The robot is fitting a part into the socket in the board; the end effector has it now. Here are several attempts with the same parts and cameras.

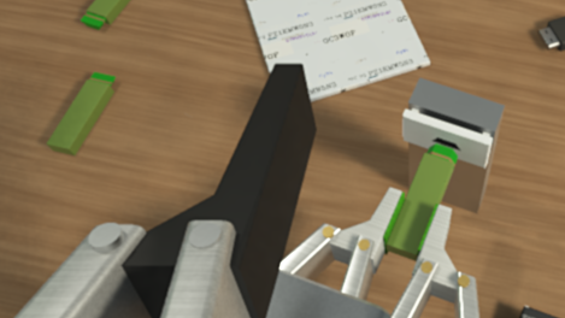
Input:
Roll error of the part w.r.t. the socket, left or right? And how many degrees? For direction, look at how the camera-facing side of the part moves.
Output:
0°

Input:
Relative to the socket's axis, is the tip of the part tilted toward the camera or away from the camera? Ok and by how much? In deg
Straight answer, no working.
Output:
0°

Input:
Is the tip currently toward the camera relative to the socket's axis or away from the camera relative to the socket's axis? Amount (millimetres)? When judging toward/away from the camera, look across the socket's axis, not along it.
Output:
0 mm

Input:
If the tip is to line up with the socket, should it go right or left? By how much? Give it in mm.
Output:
0 mm

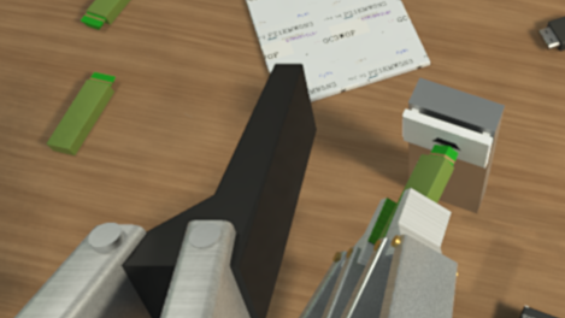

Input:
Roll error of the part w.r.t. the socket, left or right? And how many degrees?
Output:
left, 30°

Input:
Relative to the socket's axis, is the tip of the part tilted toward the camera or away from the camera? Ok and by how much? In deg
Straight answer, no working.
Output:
toward, 2°

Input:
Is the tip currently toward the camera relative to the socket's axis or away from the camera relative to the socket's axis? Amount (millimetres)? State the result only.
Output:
away, 2 mm

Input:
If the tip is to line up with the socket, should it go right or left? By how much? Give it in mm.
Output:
0 mm

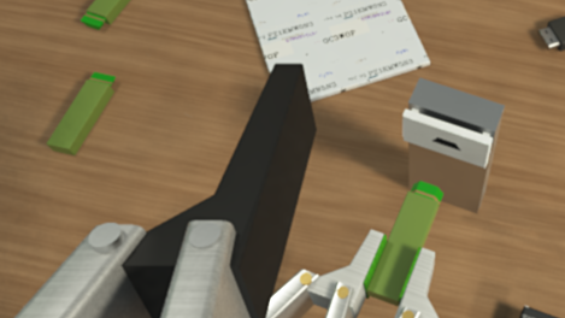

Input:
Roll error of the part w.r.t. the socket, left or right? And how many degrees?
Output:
0°

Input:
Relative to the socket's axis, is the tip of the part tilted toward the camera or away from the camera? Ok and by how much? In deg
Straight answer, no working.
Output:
0°

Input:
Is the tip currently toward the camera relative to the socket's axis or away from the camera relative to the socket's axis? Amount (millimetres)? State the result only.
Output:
0 mm
